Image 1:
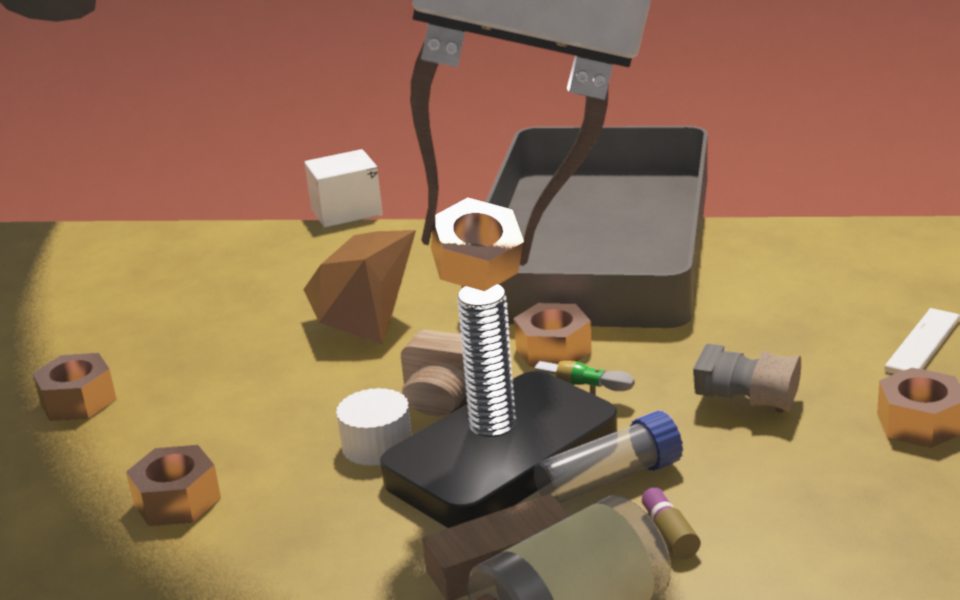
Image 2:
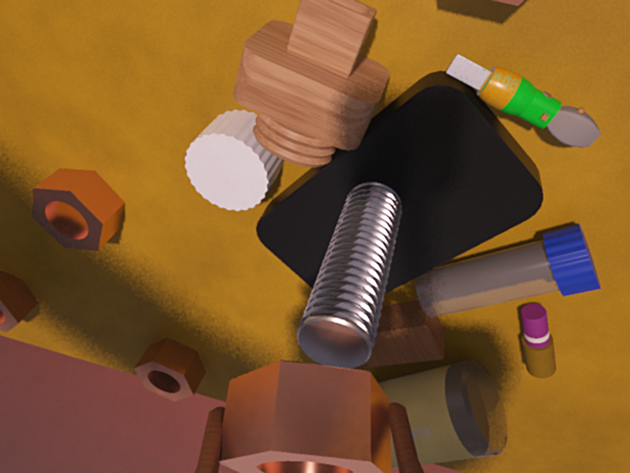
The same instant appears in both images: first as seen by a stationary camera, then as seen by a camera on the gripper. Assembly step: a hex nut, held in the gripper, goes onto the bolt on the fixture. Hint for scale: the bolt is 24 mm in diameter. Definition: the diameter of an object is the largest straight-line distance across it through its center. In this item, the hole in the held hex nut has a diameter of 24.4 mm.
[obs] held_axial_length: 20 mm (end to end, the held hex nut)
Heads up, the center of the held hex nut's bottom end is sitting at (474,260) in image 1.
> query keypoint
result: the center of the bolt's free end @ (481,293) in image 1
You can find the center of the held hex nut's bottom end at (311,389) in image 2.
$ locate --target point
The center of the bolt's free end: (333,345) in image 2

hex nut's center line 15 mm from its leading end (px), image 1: (477,237)
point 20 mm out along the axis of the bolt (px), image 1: (478,256)
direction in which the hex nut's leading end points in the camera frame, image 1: [-0.09, 0.71, 0.70]
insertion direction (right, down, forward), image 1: [0.08, 0.88, 0.46]
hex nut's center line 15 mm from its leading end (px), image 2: (307,448)
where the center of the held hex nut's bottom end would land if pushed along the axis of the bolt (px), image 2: (326,341)
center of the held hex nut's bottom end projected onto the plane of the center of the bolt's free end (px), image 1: (477,292)
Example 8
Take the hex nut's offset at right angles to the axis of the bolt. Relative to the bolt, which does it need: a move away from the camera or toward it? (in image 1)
toward
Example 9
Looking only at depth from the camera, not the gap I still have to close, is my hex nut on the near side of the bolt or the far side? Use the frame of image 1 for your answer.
It's on the far side.
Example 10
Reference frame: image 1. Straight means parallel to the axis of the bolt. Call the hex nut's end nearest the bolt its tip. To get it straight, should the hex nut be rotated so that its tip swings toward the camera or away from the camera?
Toward the camera
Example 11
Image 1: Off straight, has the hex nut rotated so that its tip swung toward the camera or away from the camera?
Away from the camera
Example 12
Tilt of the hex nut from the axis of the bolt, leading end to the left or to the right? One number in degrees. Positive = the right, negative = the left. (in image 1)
-9
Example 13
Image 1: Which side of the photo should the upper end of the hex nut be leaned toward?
The left.
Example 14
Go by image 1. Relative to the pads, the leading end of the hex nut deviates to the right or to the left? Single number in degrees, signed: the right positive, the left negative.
5
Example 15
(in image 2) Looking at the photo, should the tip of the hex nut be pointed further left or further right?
It should be pointed further right.
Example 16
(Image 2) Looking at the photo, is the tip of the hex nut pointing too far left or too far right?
It's pointing too far left.
